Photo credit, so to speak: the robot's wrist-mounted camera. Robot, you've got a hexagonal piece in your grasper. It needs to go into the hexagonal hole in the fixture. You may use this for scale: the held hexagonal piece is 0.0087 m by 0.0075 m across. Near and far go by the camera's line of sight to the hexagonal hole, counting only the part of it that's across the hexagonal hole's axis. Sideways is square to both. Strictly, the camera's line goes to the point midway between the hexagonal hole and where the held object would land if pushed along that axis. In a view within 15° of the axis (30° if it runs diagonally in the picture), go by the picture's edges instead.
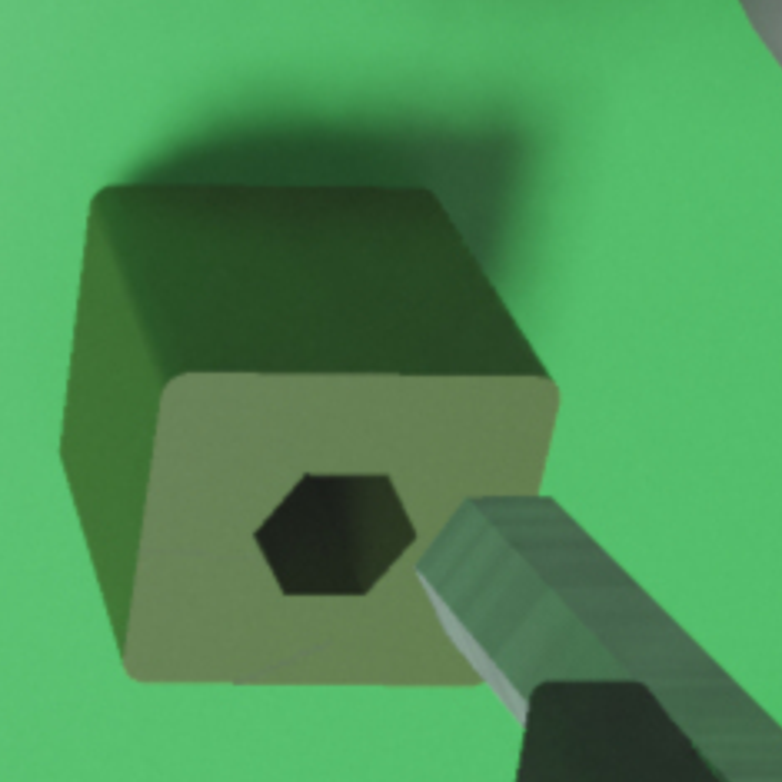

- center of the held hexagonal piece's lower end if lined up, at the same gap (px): (442, 772)

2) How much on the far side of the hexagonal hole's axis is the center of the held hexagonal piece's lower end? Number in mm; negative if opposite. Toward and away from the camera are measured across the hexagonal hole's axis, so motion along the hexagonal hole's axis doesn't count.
-11.3
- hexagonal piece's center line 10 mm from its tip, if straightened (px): (556, 675)
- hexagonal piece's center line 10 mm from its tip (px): (570, 645)

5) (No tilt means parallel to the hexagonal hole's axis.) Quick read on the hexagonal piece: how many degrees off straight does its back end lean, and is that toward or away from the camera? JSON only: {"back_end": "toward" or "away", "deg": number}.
{"back_end": "toward", "deg": 7}

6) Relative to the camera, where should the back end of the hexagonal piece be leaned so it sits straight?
Away from the camera
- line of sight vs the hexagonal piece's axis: 31°

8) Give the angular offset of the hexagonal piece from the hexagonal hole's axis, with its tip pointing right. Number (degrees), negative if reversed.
-7

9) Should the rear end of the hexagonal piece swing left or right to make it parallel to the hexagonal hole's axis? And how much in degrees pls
left, 7°
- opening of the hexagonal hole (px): (335, 535)
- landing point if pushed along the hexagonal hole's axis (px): (377, 342)
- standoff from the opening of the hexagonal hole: 23.7 mm
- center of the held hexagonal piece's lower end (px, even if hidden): (495, 562)
